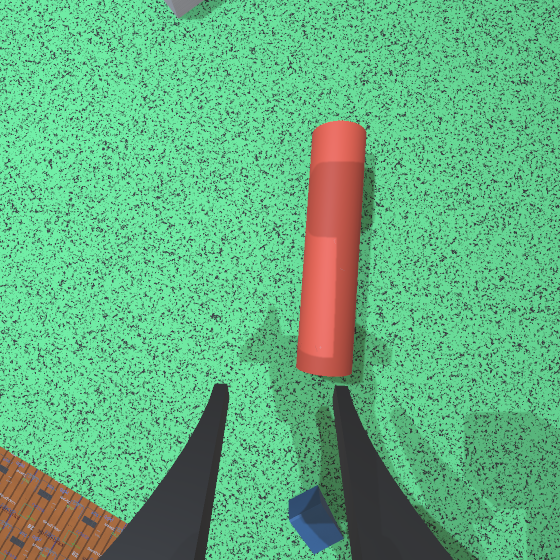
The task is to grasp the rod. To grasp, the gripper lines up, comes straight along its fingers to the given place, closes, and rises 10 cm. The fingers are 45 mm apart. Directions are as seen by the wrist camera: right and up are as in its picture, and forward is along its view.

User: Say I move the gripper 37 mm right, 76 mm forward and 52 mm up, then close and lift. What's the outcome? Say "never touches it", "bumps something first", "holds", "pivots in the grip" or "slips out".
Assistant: slips out

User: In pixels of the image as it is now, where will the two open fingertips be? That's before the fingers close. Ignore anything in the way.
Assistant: (302, 272) and (368, 273)

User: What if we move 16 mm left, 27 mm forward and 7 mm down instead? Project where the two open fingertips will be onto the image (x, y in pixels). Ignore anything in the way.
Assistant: (205, 384) and (293, 386)

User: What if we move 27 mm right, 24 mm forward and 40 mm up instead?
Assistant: (288, 293) and (377, 295)

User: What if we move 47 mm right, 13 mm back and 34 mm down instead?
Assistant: (345, 490) and (462, 492)

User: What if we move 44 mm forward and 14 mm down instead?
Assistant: (241, 387) and (320, 388)
